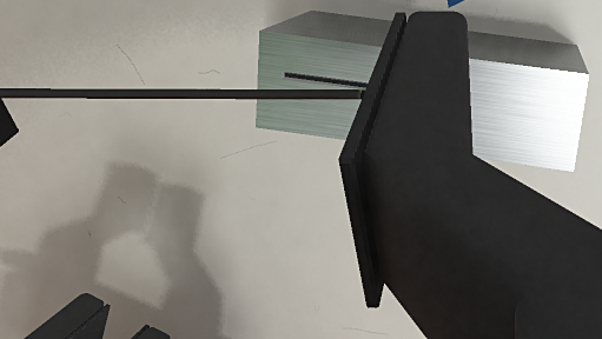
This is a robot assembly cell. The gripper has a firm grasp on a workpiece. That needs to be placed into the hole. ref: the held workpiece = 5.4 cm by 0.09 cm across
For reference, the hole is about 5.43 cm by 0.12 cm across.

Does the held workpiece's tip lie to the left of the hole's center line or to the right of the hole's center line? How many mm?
0.3 mm right
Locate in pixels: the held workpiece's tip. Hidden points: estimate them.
(343, 91)
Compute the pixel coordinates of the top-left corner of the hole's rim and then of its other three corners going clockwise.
(287, 73), (459, 97), (459, 101), (287, 77)
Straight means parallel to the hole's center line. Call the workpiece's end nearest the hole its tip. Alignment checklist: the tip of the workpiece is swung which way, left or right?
left
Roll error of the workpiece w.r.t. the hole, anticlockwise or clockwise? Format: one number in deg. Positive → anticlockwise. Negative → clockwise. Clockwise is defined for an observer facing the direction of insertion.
7
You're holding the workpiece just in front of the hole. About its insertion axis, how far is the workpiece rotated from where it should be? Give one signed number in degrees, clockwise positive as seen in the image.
-7°
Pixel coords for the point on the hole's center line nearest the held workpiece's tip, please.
(344, 117)
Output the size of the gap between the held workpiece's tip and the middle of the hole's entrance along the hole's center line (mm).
25.8
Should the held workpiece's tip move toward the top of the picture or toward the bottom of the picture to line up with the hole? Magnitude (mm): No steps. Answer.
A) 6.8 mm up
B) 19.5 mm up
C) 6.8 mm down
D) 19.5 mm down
C
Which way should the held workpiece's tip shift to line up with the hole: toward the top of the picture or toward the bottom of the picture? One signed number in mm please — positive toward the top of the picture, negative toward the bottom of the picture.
-6.8
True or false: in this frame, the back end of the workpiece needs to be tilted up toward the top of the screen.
False
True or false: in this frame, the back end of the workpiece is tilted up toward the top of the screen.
True
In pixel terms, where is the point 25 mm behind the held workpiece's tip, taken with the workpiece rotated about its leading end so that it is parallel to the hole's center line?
(303, 128)
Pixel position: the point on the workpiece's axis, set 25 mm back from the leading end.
(307, 91)
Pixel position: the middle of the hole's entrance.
(372, 87)
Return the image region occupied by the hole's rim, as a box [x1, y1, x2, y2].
[287, 73, 459, 101]
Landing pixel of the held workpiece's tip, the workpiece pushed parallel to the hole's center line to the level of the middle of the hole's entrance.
(373, 65)
